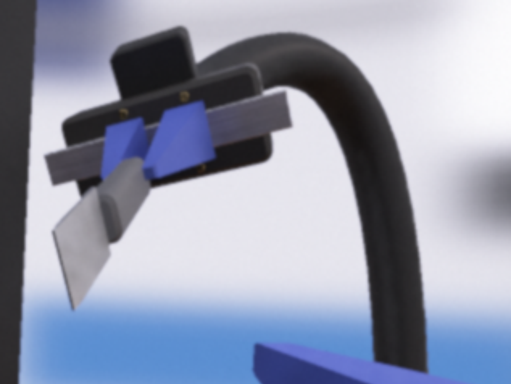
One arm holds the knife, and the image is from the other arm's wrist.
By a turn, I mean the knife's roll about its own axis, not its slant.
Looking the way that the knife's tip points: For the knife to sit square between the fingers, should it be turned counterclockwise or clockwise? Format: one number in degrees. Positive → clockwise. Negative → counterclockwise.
2
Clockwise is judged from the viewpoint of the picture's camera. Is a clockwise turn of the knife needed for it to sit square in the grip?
no
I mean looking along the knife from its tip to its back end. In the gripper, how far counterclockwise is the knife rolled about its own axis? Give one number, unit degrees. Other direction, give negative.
-2
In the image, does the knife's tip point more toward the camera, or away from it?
toward
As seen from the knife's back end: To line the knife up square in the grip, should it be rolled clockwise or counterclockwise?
clockwise
